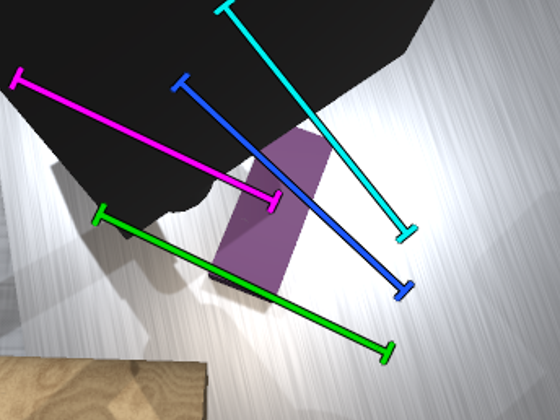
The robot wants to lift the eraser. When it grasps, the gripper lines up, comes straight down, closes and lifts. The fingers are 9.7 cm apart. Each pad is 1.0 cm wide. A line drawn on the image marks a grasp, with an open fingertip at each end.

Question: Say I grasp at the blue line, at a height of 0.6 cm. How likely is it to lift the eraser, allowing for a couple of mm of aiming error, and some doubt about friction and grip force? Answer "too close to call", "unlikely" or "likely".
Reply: likely
